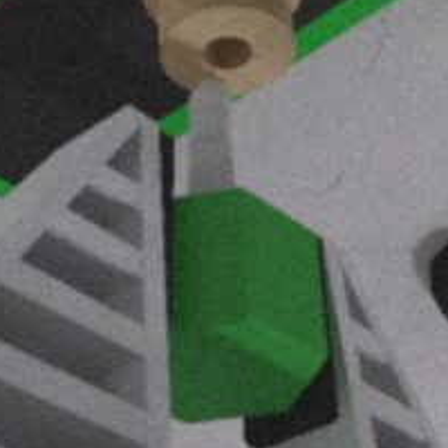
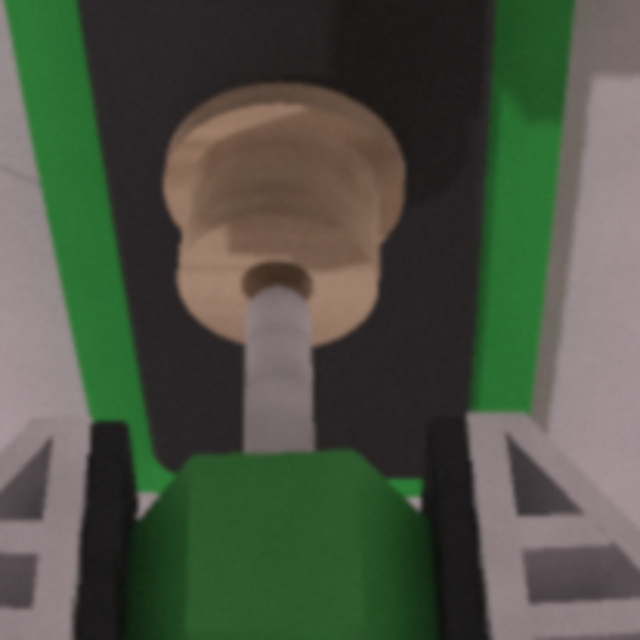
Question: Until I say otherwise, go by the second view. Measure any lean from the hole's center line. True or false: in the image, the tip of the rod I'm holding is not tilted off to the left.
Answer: False
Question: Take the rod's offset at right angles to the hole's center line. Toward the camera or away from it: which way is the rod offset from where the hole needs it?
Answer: Toward
